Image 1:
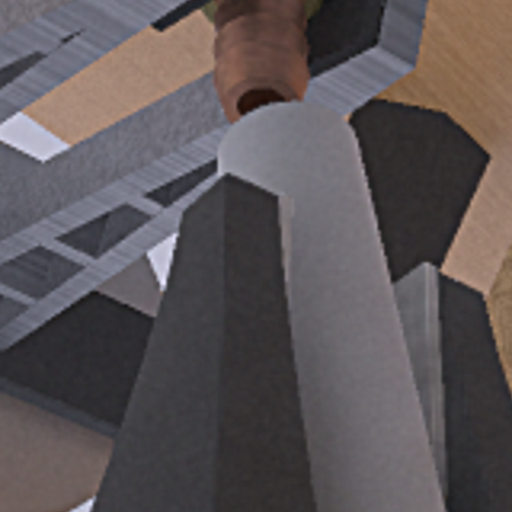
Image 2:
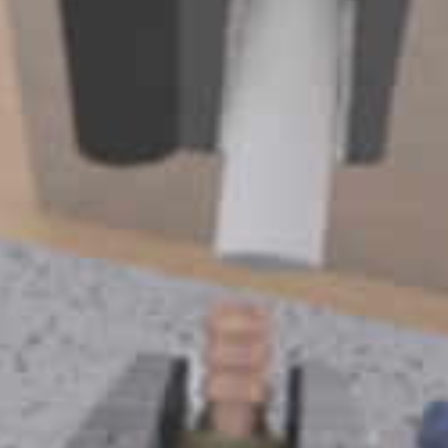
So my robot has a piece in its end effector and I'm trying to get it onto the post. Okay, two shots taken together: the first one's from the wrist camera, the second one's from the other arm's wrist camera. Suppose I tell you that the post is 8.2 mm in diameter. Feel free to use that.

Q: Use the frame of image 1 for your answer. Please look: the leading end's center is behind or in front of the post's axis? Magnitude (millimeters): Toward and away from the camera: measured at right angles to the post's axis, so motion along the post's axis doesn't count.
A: Behind, 1.4 mm

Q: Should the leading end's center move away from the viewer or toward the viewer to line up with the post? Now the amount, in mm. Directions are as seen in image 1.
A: Toward, 1.4 mm

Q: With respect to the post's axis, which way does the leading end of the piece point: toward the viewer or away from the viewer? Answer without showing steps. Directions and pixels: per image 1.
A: Away

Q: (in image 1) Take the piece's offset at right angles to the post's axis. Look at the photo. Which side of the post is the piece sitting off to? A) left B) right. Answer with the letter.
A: B

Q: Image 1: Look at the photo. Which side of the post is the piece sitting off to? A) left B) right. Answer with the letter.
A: B
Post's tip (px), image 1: (261, 105)
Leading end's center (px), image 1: (287, 153)
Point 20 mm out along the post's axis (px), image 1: (264, 299)
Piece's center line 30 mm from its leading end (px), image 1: (342, 467)
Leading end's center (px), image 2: (266, 264)
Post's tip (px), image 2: (241, 301)
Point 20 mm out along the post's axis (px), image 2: (254, 118)
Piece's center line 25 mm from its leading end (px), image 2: (289, 47)
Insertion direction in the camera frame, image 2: [-0.07, 1.00, -0.02]
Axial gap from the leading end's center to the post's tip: 4.2 mm
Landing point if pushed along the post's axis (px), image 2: (264, 303)
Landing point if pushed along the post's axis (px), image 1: (285, 117)
